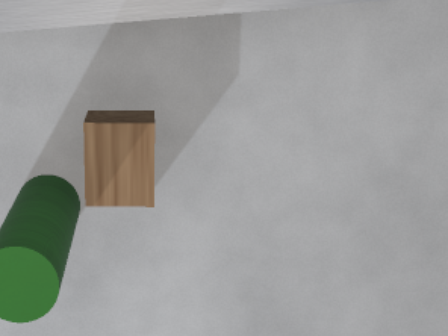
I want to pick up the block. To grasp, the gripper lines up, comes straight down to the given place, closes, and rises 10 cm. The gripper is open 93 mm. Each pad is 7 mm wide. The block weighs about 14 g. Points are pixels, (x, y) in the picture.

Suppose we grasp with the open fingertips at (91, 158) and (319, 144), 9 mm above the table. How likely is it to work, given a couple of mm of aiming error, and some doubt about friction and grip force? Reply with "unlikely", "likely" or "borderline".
borderline
